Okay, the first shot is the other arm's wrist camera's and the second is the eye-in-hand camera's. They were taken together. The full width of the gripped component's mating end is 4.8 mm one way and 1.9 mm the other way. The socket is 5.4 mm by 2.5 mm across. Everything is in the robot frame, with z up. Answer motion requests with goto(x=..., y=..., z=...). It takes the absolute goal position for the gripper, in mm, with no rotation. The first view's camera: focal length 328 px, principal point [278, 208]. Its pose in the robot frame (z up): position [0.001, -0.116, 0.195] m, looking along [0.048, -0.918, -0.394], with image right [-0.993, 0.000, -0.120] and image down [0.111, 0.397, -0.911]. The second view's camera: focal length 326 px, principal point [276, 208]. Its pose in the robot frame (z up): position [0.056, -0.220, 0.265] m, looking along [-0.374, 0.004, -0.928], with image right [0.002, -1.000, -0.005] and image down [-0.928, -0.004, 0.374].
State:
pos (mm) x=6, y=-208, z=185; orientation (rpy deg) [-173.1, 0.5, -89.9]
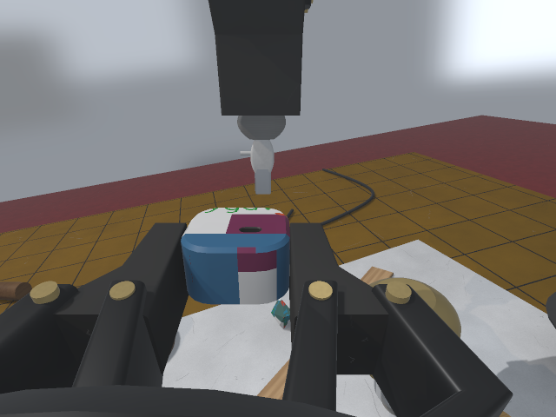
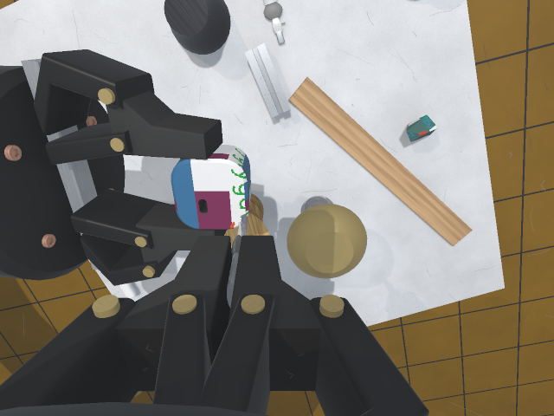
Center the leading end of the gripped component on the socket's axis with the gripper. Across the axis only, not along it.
goto(x=9, y=-193, z=185)
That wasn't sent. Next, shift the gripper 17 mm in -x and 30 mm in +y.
goto(x=-11, y=-178, z=185)
